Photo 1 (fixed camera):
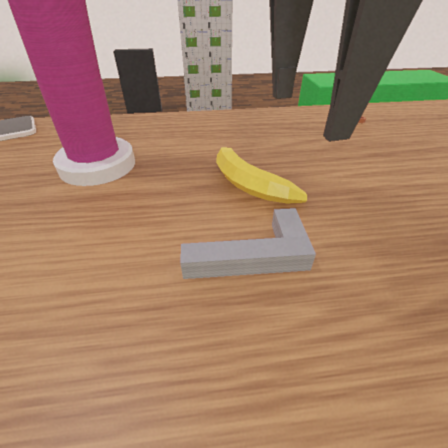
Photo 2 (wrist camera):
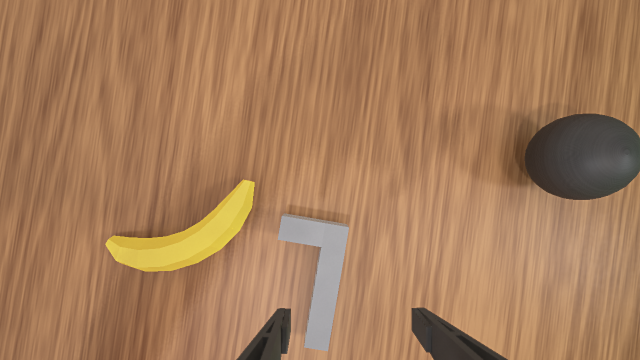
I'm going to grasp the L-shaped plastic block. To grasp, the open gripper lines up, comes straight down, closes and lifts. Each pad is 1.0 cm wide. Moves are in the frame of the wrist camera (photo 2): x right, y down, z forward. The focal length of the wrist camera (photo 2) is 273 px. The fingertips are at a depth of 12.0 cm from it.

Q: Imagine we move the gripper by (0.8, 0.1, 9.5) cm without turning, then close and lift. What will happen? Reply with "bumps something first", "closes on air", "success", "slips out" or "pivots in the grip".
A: closes on air
